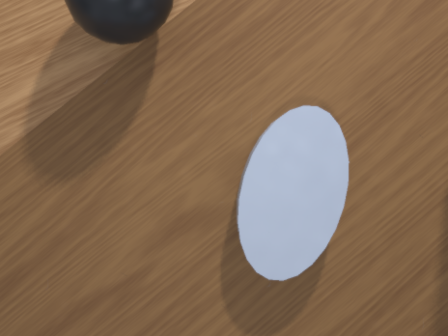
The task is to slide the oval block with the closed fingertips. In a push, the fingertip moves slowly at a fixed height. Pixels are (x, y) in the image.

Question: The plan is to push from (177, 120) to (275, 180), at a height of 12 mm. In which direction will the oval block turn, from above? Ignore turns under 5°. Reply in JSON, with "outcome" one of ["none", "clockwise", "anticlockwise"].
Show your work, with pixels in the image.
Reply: In the image, it goes mostly right.
The center of mass is at (290, 189).
The push's line passes through the center of mass.
Pushing right, through the center of mass, slides it with almost no turn.
Answer: {"outcome": "none"}
